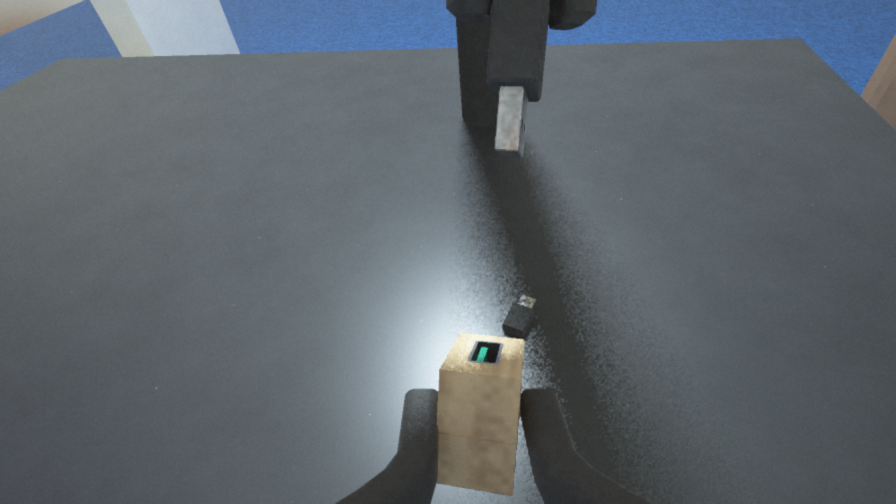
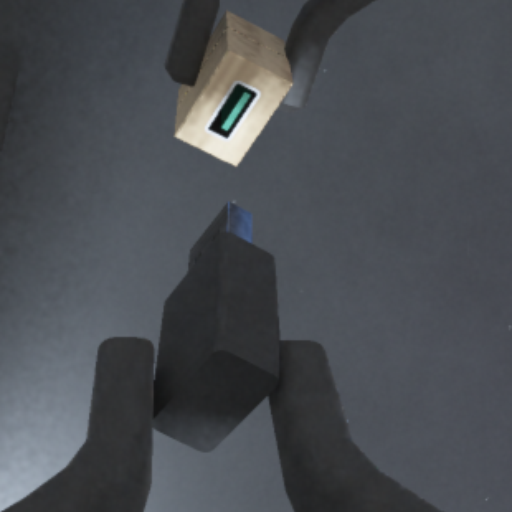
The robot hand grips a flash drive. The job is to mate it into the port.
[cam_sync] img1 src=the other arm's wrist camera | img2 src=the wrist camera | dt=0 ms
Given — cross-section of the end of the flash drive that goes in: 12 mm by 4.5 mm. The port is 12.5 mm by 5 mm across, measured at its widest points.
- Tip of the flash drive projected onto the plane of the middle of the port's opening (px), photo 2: (219, 114)
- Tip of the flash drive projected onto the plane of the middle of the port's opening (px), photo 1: (497, 349)
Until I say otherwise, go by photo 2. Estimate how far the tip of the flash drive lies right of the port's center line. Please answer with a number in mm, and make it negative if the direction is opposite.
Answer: -2.8
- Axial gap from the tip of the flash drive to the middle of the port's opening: 41.1 mm
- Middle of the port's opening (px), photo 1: (486, 351)
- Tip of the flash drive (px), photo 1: (509, 154)
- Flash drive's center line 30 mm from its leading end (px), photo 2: (214, 373)
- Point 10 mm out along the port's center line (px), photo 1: (489, 305)
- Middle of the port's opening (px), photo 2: (232, 111)
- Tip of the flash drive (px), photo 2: (220, 232)
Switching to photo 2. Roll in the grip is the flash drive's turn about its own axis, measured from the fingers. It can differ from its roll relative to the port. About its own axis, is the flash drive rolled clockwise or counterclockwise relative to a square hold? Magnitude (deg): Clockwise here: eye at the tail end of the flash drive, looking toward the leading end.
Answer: Clockwise, 30 deg
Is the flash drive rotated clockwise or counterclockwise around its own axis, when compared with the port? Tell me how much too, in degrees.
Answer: Clockwise, 3 deg
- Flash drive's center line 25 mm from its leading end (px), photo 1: (521, 24)
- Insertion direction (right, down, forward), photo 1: [-0.05, 0.99, 0.13]
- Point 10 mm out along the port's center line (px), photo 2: (233, 134)
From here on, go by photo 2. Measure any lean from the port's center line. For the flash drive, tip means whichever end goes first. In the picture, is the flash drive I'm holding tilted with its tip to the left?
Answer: No
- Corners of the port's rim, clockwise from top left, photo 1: (478, 341), (500, 343), (495, 363), (470, 360)
